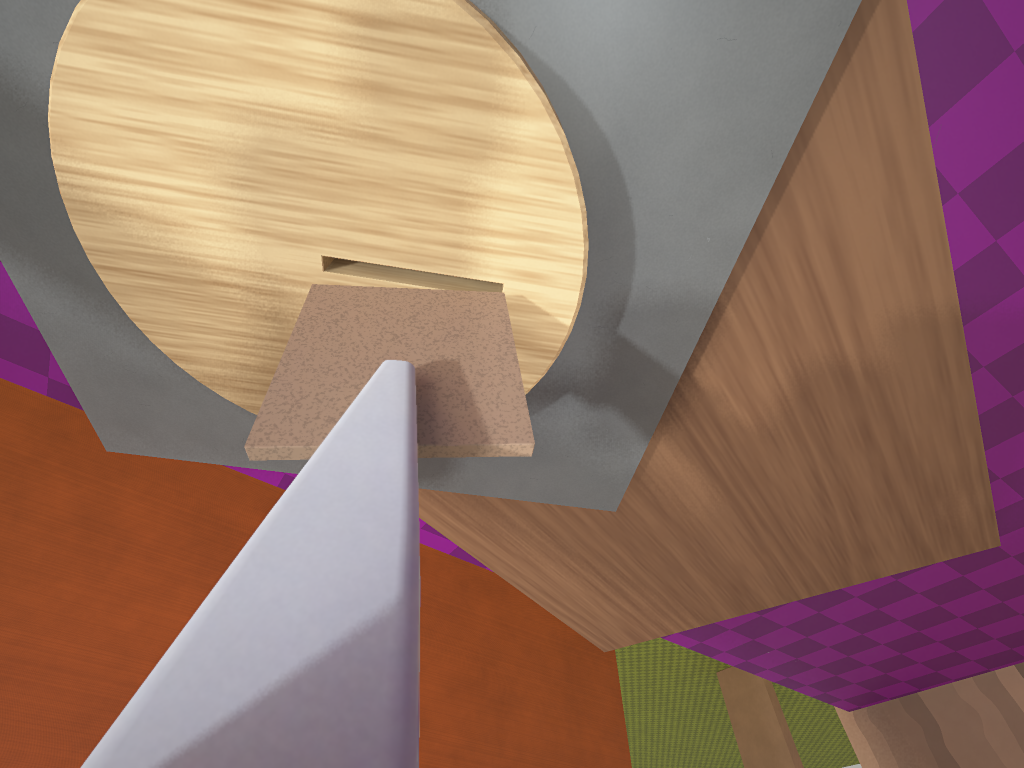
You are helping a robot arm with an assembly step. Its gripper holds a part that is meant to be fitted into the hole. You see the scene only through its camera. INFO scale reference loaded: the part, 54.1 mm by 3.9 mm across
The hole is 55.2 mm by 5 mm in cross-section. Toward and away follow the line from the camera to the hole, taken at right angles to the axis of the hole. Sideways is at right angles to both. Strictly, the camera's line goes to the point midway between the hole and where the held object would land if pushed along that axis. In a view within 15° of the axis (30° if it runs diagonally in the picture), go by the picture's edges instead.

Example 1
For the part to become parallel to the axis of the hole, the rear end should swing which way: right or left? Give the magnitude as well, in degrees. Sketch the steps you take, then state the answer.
Leading end at (411, 294)
20 mm back along its center line: (408, 333)
If it were straight, that would be at (396, 329)
The difference has a component of 12.3 px right
At about 4.02 px/mm, that's 12.3 / 4.02 = 3.1 mm
Its rear end leans asin(3.1 / 20) = 9° that way, so its leading end points left
Answer: 9 deg left

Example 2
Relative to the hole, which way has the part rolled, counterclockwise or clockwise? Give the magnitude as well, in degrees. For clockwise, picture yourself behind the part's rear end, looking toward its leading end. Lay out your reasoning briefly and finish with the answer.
Across its leading end, its midline runs from (313, 289) to (503, 297)
Matched to the hole, that would run from (312, 286) to (503, 301)
So it's rolled about 2° counterclockwise
Answer: 2 deg counterclockwise

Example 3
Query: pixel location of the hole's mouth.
(414, 278)

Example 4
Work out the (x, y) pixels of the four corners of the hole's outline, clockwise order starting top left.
(322, 256), (503, 284), (501, 298), (323, 271)

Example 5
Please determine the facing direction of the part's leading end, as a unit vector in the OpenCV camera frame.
[-0.12, -0.66, 0.74]

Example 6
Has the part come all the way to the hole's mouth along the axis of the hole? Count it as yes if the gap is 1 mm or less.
no

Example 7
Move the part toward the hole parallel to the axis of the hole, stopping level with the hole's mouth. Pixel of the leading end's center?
(418, 278)
